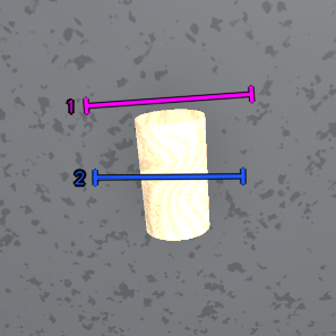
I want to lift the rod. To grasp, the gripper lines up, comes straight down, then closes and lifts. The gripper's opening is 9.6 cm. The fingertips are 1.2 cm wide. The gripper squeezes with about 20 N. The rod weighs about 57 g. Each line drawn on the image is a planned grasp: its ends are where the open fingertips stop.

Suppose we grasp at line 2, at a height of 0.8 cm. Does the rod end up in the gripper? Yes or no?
Yes
